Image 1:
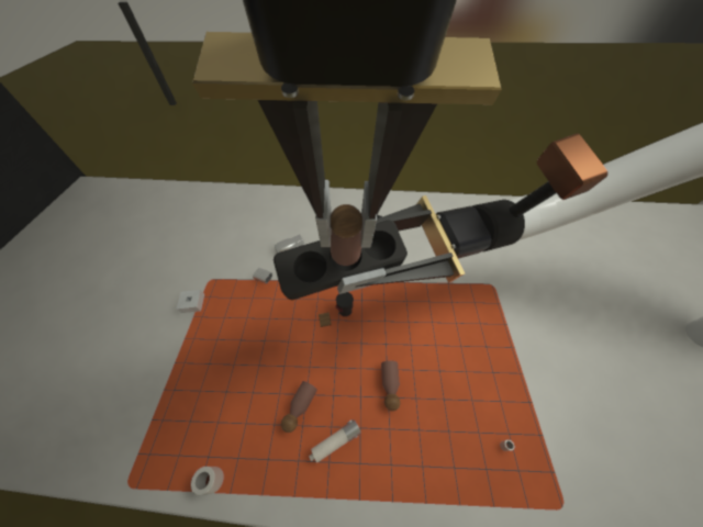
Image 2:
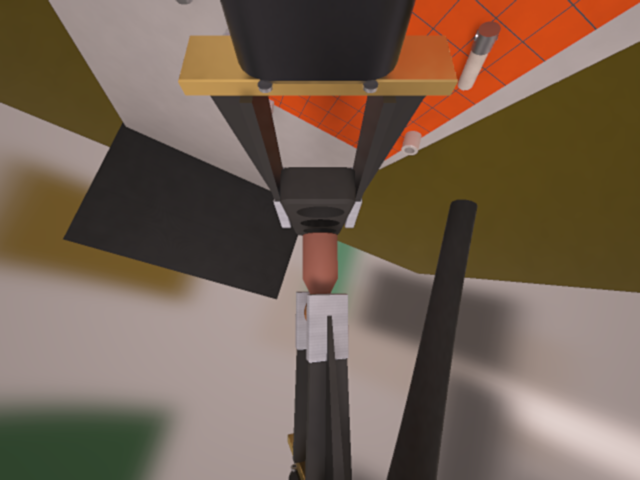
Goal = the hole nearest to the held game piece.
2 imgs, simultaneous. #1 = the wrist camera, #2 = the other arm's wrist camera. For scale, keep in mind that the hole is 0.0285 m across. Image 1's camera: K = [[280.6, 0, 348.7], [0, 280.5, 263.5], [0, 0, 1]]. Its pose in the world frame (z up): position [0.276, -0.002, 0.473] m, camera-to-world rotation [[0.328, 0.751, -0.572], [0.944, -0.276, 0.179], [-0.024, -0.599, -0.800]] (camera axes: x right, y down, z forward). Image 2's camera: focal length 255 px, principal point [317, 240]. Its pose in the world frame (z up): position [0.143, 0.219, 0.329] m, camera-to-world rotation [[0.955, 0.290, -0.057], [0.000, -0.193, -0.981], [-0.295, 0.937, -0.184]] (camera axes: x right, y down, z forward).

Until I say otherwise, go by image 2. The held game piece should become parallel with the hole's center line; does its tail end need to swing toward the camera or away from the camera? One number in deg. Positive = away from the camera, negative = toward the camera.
0.0
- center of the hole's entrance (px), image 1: [345, 255]
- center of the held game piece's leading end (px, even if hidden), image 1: [345, 251]
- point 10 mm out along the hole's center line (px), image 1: [345, 251]
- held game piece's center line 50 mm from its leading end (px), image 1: [346, 223]
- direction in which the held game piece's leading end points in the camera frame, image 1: [-0.02, 0.33, 0.94]
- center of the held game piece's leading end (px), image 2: [320, 235]
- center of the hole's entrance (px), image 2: [320, 223]
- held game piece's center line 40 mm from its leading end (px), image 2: [320, 291]
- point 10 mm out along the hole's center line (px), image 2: [320, 237]
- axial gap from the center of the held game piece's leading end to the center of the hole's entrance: 0.0085 m
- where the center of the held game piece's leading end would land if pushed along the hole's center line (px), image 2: [320, 223]
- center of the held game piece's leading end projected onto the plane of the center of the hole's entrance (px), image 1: [345, 255]
